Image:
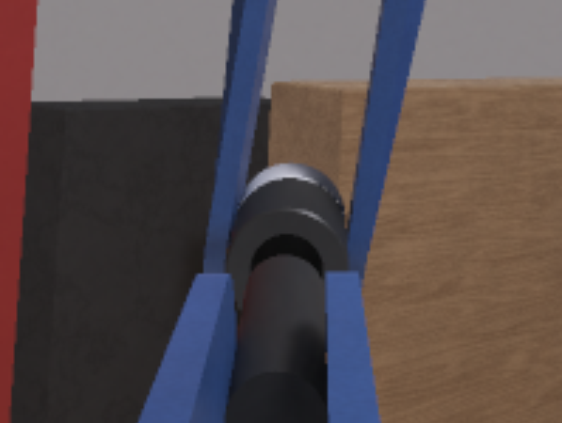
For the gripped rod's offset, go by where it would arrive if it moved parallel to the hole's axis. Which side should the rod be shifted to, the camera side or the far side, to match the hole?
The far side, 5.6 mm.
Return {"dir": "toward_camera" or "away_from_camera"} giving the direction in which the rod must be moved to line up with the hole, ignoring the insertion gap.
{"dir": "away_from_camera"}
